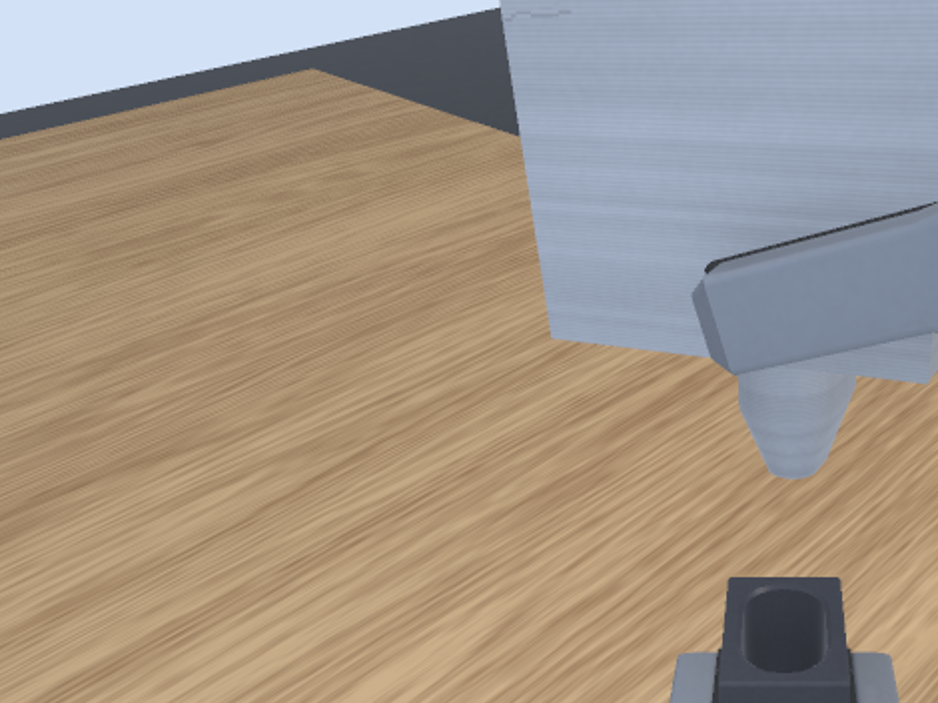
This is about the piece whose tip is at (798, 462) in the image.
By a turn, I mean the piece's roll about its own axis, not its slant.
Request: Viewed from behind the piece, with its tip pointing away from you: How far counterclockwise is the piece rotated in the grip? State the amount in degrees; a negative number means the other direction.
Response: -8.4
